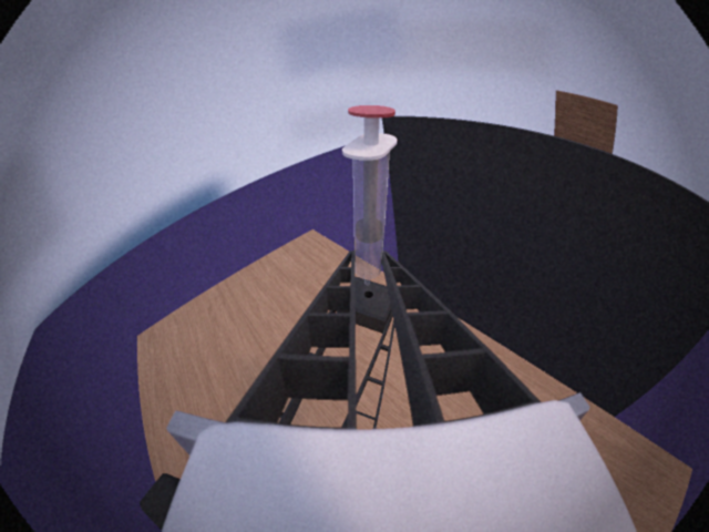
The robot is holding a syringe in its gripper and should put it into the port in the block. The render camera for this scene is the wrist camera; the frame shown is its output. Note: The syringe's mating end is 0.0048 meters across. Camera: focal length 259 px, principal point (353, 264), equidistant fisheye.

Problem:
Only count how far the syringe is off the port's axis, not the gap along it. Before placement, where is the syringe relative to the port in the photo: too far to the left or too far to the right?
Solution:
It's too far to the left.
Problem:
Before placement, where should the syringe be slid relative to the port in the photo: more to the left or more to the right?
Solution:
It should be slid more to the right.
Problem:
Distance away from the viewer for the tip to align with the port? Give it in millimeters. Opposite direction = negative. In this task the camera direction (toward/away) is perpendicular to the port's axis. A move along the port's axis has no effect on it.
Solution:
-1
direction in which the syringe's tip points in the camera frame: [0.02, 0.70, 0.72]
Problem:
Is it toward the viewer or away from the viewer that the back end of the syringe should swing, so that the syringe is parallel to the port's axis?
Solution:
away
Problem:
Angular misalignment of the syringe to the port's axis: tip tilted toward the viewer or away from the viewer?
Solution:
away
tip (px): (367, 282)
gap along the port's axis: 10 mm
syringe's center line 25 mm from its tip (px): (368, 254)
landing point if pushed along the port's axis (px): (366, 293)
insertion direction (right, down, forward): [0.00, 0.74, 0.68]
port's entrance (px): (368, 294)
